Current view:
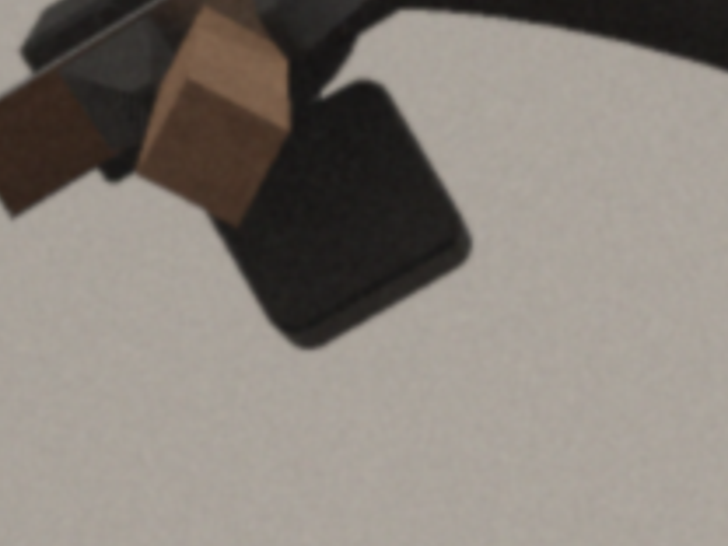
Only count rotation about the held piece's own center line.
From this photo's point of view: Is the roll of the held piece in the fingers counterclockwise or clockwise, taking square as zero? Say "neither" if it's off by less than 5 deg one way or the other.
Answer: counterclockwise
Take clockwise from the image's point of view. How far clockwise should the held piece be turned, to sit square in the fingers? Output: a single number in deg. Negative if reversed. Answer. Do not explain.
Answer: +30
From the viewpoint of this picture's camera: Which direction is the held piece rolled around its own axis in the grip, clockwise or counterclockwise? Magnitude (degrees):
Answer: counterclockwise, 30 deg
